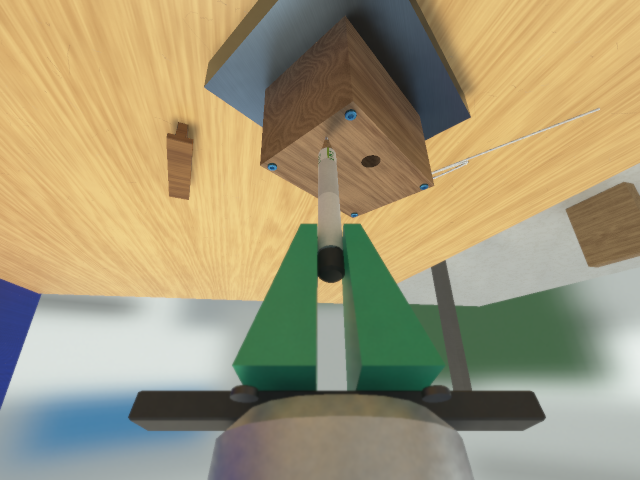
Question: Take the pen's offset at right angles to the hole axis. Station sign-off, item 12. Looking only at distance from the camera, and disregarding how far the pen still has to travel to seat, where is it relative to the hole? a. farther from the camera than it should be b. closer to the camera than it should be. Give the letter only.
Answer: b
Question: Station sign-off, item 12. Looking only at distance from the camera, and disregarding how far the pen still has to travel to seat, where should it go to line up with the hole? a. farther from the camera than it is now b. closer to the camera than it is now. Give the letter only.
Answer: a
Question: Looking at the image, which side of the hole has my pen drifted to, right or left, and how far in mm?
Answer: Left, 24.7 mm
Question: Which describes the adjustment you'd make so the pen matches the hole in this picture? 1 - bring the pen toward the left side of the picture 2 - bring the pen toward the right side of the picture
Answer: 2
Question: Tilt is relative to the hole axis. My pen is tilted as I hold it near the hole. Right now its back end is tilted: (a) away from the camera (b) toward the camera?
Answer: b
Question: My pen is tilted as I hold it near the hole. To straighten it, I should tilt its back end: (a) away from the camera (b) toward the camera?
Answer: a
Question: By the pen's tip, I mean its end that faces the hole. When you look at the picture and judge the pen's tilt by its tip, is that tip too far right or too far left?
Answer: The tip is too far left.
